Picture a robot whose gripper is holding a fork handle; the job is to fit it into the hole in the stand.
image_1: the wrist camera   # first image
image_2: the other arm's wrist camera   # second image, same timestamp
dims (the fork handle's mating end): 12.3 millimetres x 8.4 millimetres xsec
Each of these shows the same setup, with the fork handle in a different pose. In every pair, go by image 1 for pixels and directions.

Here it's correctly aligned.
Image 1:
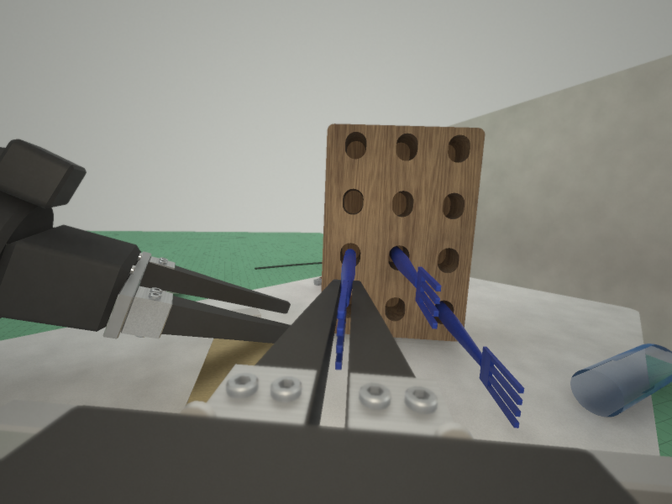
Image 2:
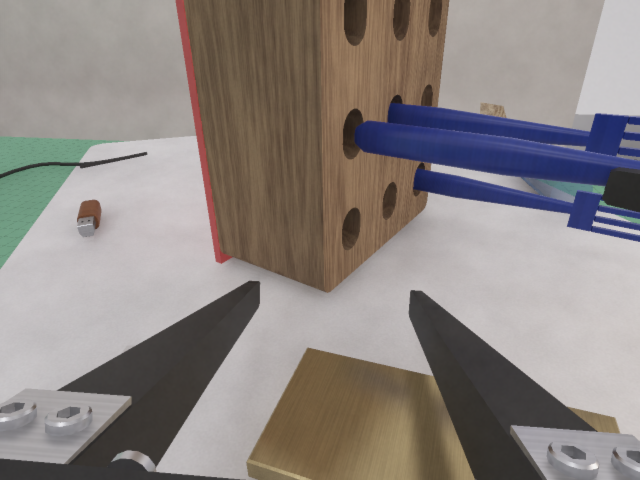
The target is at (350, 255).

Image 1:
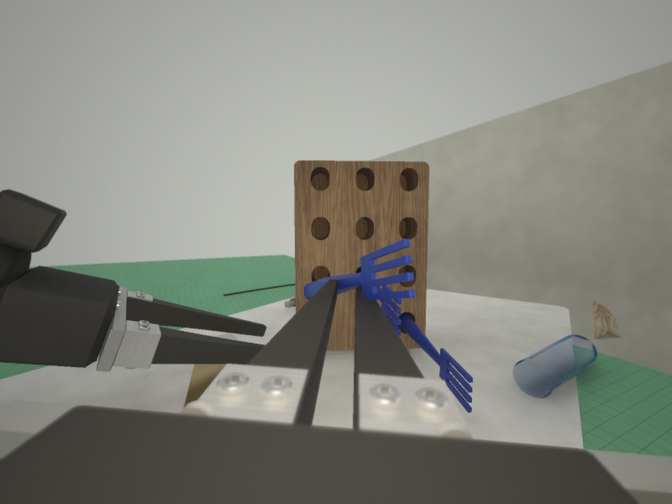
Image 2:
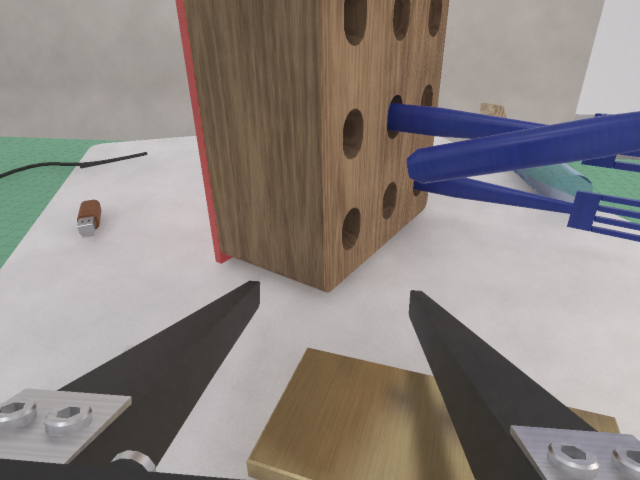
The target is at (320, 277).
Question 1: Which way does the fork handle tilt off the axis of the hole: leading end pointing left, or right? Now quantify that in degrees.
14° left
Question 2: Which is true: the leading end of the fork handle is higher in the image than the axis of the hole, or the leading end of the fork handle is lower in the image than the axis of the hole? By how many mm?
6.2 mm lower
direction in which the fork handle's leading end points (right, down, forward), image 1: [-0.30, 0.19, 0.94]
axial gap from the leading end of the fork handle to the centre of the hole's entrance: 28.5 mm

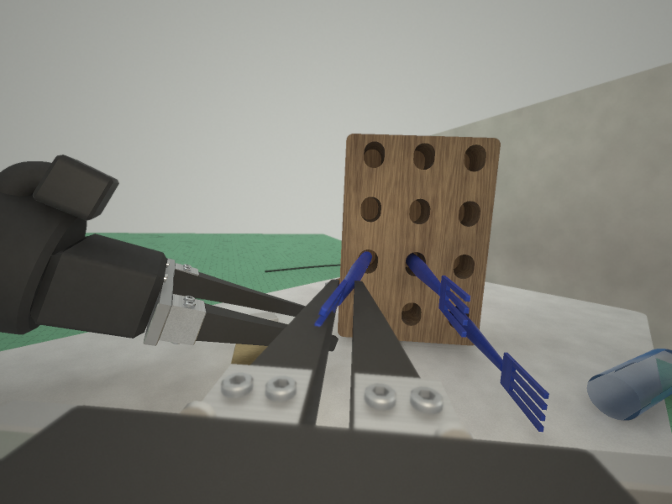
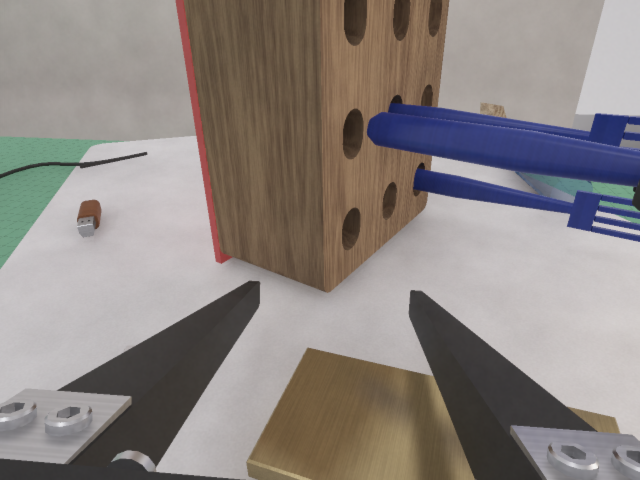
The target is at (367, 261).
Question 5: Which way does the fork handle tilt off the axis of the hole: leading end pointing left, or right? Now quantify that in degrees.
8° right
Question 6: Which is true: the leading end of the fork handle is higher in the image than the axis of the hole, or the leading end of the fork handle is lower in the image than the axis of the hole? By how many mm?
4.3 mm higher
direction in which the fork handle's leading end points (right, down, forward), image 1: [0.20, -0.12, 0.97]
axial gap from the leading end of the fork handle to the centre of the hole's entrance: 8.9 mm

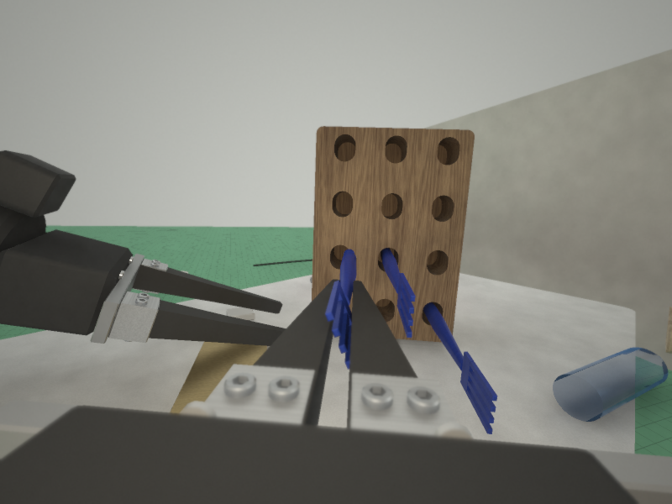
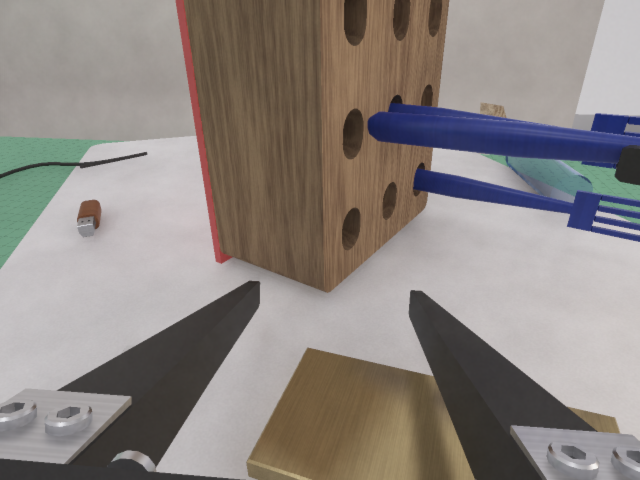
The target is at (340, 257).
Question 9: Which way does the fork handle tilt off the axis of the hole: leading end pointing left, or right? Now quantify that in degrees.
1° left
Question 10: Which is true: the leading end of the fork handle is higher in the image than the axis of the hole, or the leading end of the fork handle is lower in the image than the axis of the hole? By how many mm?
1.9 mm higher
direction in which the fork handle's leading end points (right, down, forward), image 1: [0.07, -0.14, 0.99]
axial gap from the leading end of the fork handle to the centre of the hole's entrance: 3.3 mm

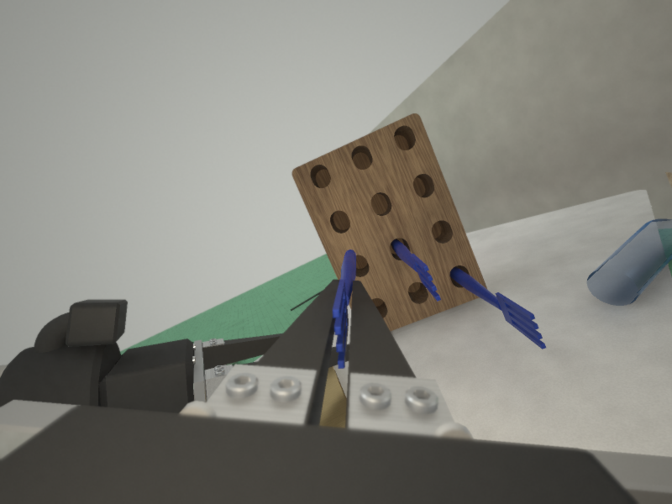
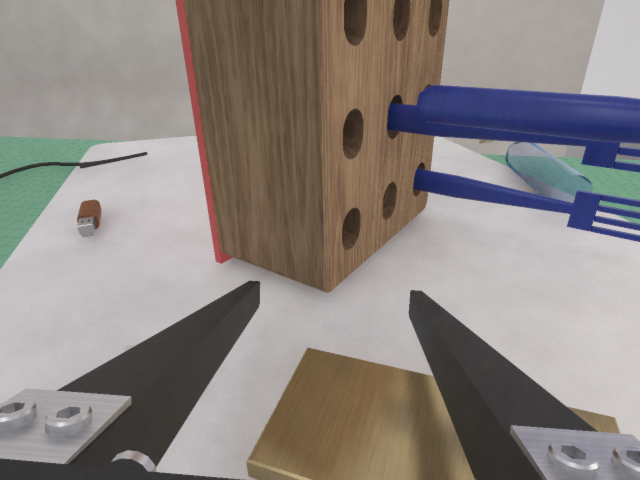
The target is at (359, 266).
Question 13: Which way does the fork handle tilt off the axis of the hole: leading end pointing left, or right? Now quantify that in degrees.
0°
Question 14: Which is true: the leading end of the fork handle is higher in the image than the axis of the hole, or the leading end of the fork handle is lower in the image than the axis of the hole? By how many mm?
12.9 mm higher
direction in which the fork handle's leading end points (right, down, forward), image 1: [0.07, -0.13, 0.99]
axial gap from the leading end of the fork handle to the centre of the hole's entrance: 26.8 mm

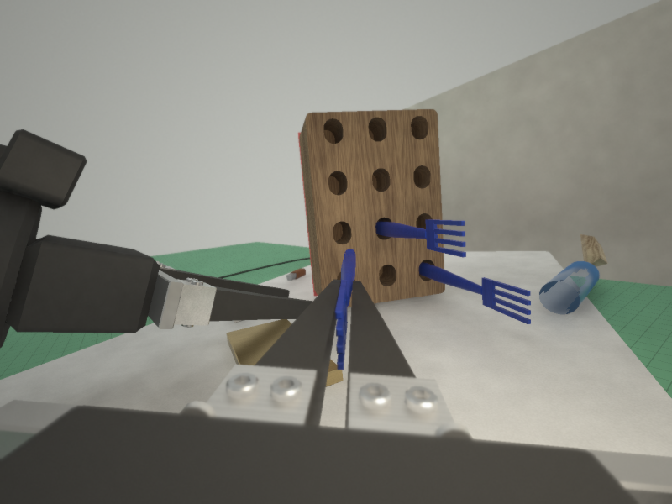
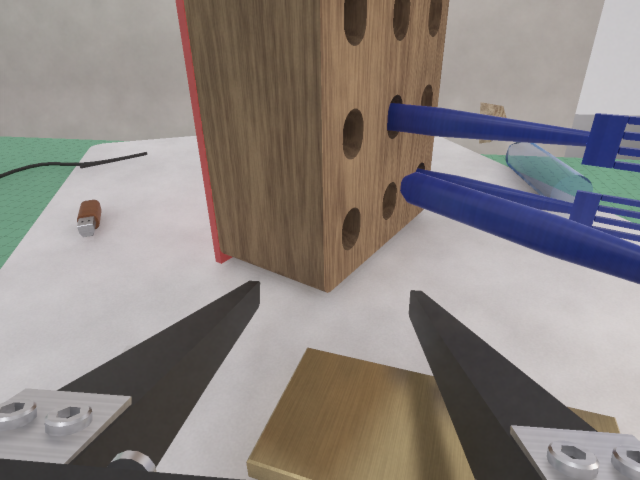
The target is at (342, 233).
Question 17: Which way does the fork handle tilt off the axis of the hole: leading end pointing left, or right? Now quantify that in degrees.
15° right
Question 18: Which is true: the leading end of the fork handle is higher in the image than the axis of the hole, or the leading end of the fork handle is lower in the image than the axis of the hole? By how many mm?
16.4 mm lower
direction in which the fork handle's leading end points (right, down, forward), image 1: [0.07, -0.14, 0.99]
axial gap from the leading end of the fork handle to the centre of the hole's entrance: 23.4 mm
